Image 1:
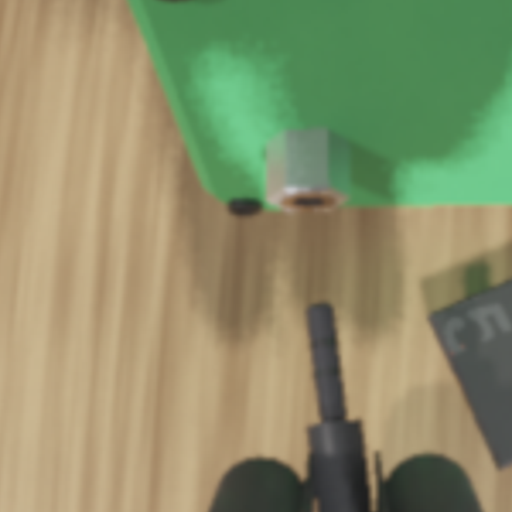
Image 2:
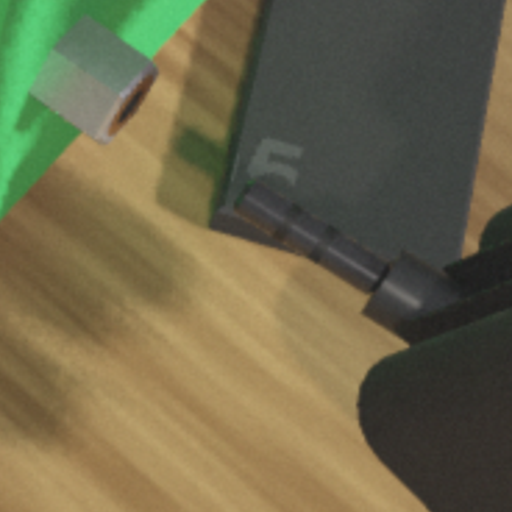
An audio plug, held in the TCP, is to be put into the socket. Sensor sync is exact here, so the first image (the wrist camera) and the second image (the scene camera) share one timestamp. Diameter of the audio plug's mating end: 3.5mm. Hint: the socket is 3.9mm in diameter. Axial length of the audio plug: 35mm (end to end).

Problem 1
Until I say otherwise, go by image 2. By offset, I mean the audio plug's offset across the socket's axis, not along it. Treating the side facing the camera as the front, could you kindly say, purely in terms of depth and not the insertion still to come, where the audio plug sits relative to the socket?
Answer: Behind it

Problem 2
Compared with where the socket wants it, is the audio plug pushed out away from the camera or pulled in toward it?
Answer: Pushed out

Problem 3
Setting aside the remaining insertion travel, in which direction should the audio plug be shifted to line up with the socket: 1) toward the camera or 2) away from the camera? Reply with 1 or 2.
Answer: 1

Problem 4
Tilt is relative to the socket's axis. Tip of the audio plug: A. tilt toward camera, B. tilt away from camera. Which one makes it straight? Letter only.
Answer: B

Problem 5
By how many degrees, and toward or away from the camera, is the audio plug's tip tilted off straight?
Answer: 6.5 degrees, toward the camera.

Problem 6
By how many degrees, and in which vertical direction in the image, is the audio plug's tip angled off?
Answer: 3.0° down

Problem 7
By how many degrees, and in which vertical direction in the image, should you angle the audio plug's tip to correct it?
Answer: 3.0° up

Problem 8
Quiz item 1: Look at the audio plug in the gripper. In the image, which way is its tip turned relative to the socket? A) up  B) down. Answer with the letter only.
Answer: B

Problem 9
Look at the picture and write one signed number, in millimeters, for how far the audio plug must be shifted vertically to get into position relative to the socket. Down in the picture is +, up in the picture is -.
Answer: -0.7 mm

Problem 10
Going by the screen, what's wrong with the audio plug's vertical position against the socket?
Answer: It's low
